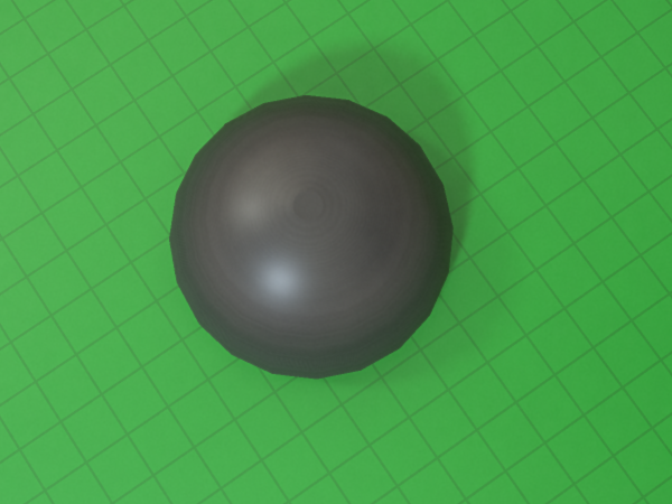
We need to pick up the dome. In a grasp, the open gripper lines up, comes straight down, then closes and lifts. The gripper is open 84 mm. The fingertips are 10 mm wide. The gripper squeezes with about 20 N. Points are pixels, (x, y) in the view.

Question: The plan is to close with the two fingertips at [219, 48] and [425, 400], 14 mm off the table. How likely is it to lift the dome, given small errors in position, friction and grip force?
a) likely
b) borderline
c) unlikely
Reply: b
